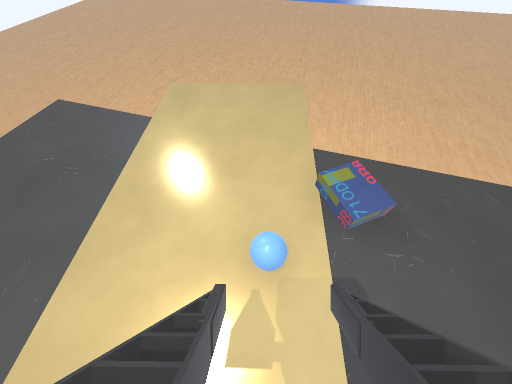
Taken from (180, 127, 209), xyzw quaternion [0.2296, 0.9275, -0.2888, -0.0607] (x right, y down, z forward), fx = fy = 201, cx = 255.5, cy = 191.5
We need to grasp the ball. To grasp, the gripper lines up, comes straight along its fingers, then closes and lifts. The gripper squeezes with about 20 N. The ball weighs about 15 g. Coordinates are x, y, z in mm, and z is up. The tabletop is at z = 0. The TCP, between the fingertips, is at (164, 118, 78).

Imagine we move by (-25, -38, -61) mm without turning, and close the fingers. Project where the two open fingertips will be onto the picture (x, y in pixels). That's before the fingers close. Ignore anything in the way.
(243, 251) and (306, 252)

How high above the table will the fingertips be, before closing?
18 mm

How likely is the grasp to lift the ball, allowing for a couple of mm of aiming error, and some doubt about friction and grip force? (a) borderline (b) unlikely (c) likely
c

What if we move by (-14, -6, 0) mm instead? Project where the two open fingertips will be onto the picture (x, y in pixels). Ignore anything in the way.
(242, 274) and (341, 275)

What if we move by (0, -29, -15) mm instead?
(213, 259) and (297, 259)

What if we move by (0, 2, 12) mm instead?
(224, 296) and (338, 297)

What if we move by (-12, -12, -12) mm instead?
(238, 271) and (327, 272)
